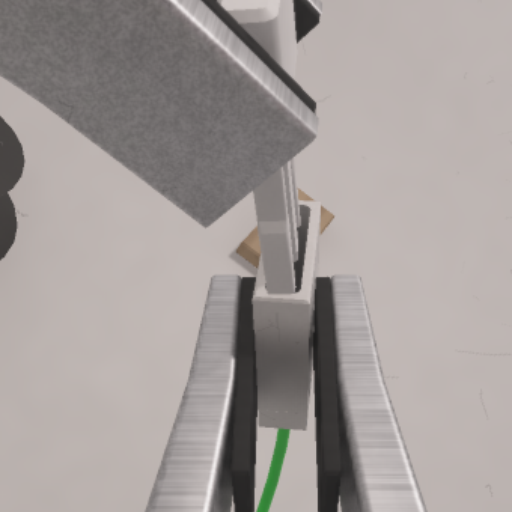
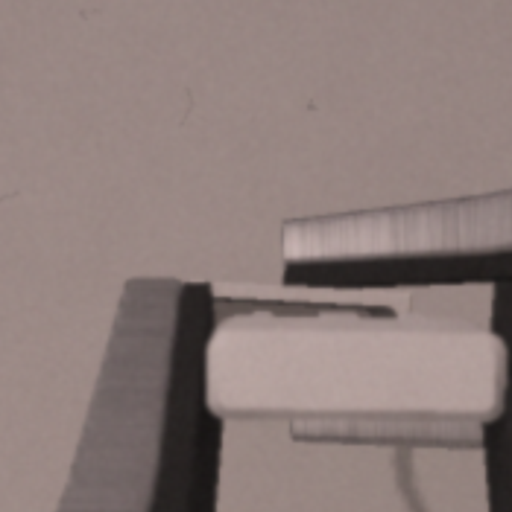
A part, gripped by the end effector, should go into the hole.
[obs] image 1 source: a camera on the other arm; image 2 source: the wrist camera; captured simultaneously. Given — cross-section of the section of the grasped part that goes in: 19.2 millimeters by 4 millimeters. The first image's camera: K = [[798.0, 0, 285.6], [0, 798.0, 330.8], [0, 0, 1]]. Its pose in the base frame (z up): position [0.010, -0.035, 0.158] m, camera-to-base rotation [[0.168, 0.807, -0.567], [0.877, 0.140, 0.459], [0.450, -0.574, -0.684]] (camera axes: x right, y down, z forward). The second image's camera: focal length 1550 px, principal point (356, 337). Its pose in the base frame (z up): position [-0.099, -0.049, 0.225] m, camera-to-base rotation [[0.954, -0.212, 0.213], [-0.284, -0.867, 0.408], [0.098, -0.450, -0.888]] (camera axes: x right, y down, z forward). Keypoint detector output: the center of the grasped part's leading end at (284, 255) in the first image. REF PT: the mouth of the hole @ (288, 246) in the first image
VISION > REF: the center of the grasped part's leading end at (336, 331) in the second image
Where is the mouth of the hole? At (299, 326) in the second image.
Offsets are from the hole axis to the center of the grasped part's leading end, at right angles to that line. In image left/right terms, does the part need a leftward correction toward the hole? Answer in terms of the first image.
No

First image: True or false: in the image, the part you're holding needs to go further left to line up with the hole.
False

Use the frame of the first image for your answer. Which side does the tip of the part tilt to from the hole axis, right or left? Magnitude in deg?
4.7° right

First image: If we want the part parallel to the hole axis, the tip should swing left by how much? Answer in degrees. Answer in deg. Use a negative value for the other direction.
4.7

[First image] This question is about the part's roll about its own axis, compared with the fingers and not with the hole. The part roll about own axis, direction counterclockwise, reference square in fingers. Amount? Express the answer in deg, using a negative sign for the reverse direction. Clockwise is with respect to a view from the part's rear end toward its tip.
-0.9

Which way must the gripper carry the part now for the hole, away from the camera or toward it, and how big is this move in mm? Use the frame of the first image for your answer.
Away from the camera, 3.7 mm.

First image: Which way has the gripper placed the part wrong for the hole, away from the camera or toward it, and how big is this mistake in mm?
Toward the camera, 3.7 mm.

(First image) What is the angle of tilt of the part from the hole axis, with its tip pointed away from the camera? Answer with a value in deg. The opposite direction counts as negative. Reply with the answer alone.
-2.6

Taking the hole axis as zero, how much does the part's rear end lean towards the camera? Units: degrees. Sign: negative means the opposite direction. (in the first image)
-2.6

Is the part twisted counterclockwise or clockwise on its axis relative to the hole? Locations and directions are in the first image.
Counterclockwise

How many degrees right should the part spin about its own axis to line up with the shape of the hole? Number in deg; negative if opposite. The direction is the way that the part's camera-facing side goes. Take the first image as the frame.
-2.4
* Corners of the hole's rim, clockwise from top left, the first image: (278, 203), (311, 205), (300, 294), (263, 291)
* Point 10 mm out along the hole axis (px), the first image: (288, 194)
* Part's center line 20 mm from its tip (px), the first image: (271, 139)
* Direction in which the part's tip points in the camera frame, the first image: [0.09, 0.70, 0.71]
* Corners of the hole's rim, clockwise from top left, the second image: (203, 295), (398, 306), (395, 357), (200, 346)
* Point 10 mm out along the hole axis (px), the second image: (305, 326)
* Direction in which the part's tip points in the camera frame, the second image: [-0.05, -0.09, 0.99]
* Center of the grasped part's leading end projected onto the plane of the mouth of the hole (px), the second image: (335, 331)
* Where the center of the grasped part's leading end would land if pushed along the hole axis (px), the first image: (284, 262)
